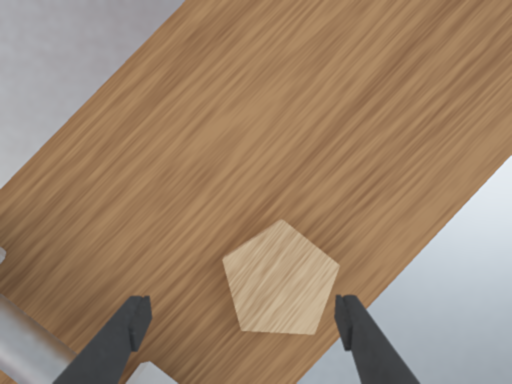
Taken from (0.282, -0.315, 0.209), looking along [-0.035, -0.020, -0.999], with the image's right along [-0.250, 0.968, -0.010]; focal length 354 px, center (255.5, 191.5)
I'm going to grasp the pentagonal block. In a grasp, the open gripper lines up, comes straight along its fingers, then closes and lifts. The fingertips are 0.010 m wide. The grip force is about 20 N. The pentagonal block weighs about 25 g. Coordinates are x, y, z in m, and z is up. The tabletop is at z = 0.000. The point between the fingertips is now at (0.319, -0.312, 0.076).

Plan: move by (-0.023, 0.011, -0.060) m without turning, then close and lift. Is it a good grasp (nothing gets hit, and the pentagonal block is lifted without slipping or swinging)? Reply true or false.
false

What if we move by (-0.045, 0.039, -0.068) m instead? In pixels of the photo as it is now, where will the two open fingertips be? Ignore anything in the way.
(274, 211) and (395, 210)
